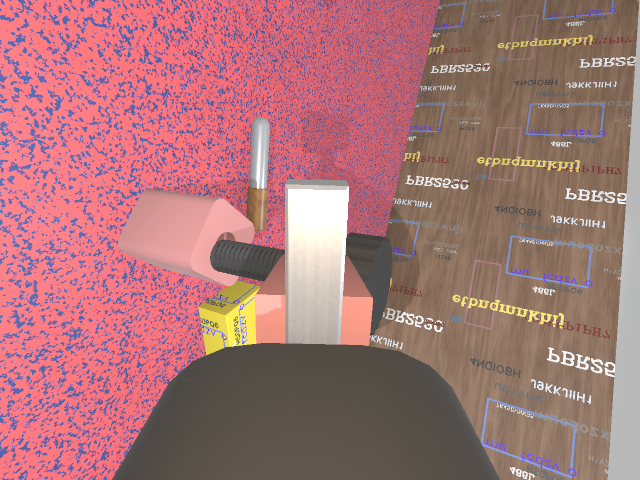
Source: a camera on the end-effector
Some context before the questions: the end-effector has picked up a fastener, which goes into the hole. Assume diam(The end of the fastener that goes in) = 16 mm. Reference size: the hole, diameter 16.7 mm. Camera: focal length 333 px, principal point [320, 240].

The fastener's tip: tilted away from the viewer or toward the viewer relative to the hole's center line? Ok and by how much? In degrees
1° away
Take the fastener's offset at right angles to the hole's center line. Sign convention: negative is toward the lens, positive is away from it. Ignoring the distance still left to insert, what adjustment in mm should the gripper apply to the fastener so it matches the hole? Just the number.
8
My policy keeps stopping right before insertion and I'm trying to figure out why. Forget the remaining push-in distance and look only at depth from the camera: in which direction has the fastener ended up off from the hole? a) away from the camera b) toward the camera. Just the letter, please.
b
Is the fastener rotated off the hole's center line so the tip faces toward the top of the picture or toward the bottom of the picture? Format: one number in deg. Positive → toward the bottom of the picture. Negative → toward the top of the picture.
1
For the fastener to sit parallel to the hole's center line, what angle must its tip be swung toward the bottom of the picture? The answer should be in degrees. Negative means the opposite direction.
-1
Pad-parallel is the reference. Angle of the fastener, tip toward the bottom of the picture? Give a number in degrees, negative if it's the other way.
1
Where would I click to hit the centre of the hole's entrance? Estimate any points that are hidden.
[225, 248]
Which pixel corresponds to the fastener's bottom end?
[220, 255]
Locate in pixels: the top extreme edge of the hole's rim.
[229, 232]
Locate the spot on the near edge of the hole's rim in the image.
[214, 245]
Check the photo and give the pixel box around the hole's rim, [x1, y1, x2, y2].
[214, 231, 236, 264]
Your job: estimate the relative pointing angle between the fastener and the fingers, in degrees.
65
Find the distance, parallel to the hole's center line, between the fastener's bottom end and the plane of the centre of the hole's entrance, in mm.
5 mm
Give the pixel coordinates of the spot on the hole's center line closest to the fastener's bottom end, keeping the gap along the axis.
[233, 249]
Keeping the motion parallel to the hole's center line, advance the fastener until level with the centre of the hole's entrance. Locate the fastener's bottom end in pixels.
[212, 253]
